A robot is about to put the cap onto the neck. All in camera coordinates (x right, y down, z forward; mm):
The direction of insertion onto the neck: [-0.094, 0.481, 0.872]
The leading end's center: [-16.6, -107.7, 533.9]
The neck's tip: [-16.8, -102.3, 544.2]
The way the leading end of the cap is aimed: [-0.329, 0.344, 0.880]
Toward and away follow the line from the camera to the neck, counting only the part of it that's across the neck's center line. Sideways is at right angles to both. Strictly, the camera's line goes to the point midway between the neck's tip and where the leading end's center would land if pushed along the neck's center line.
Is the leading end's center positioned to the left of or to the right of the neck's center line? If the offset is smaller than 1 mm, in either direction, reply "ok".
ok

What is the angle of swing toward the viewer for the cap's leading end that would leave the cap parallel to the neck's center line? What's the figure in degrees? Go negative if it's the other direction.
6

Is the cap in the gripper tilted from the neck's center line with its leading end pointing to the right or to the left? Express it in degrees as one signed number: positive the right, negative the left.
-14
